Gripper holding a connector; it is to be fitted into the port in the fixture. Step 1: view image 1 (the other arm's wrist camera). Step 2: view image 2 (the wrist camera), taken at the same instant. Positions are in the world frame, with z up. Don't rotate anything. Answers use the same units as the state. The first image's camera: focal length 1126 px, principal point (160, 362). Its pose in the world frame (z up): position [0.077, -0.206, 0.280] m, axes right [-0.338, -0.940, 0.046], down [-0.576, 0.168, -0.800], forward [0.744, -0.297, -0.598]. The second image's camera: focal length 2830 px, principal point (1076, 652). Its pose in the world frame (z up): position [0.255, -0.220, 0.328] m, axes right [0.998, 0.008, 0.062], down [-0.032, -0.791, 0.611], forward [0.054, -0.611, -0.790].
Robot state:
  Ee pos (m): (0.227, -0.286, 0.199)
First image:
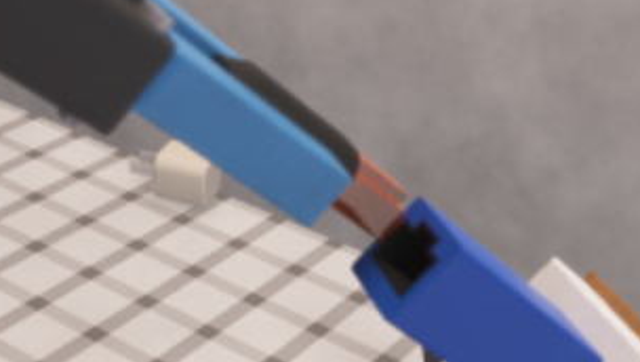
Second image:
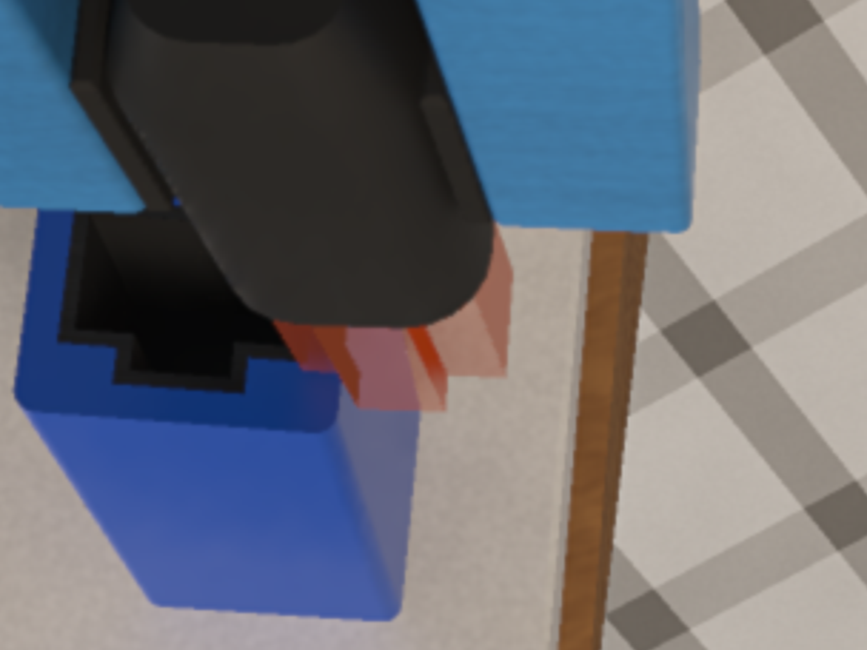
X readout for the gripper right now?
0.227

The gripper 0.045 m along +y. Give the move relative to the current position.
(0.000, 0.045, 0.000)
